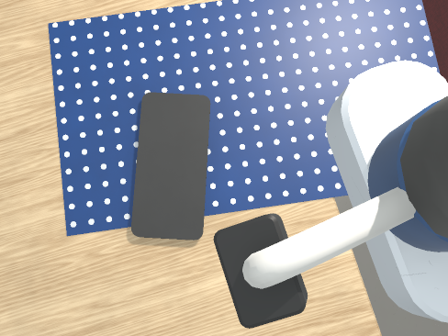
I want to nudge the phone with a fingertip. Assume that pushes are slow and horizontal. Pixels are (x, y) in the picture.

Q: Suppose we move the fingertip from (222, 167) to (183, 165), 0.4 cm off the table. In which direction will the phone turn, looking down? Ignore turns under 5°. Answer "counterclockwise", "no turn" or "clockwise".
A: no turn
